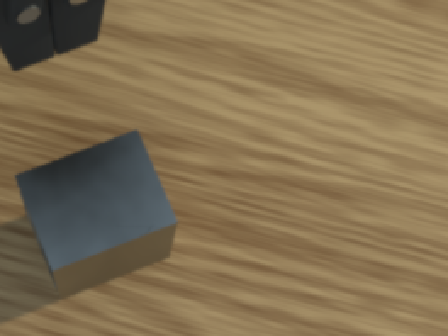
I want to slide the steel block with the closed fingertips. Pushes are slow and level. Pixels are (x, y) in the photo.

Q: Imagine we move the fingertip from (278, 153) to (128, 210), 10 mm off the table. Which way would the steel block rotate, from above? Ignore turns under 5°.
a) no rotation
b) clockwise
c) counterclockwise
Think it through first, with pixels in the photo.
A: In the photo, it goes mostly left.
The center of mass is at (96, 219). Projected to the push's height, it's at (97, 223).
The push's line passes through the center of mass.
Pushing left, through the center of mass, slides it with almost no turn.
Answer: a
